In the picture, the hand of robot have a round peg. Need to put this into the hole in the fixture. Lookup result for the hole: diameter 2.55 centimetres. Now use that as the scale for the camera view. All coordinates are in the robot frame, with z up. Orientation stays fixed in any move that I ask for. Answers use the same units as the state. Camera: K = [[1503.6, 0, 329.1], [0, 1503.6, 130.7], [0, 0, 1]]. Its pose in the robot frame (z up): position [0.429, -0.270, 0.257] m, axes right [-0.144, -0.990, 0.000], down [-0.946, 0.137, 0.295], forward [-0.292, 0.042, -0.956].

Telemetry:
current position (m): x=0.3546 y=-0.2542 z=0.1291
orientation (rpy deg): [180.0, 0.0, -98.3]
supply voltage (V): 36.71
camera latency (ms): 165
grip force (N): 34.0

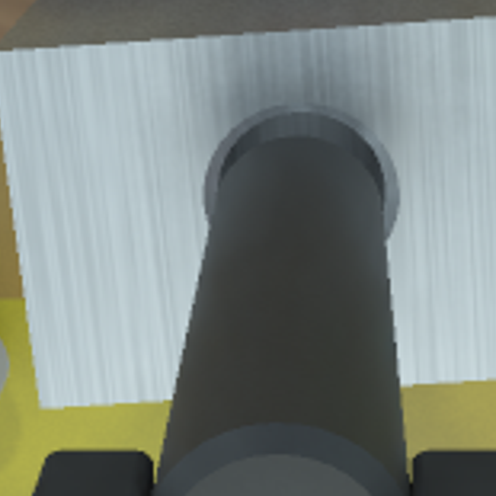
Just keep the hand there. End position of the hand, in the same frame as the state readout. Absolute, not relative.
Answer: x=0.3546 y=-0.2542 z=0.1291
